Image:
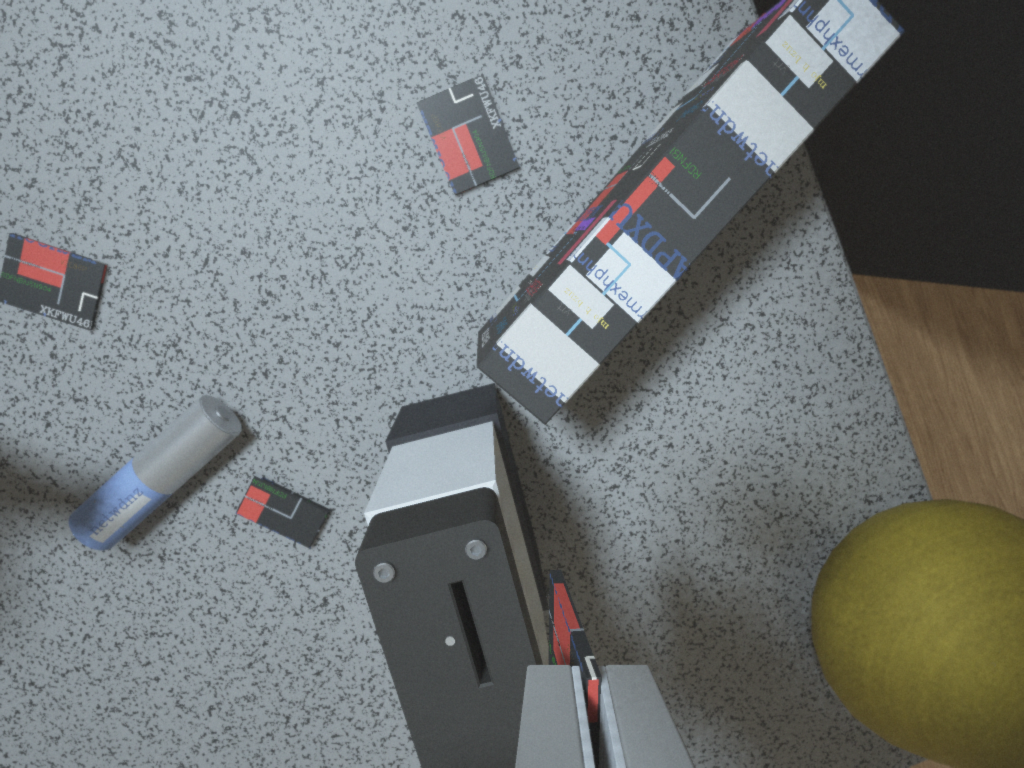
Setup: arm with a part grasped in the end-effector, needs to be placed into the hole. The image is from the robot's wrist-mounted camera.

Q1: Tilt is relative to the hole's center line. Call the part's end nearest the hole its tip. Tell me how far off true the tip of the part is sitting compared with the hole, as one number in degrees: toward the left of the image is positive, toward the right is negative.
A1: 4°
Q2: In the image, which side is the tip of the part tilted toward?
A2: Left
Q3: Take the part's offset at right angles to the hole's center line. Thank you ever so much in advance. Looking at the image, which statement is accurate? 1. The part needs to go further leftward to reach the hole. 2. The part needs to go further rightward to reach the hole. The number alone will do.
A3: 1
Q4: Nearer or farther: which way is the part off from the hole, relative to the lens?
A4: Nearer
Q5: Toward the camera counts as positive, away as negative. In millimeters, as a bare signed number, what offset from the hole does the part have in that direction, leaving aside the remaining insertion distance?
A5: 10.2
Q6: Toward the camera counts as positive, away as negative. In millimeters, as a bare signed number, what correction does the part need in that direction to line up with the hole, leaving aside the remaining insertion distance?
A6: -10.2
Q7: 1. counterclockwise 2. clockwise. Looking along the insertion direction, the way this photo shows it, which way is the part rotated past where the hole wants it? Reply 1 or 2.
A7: 2
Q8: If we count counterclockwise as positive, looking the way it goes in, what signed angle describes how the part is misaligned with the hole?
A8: -14°
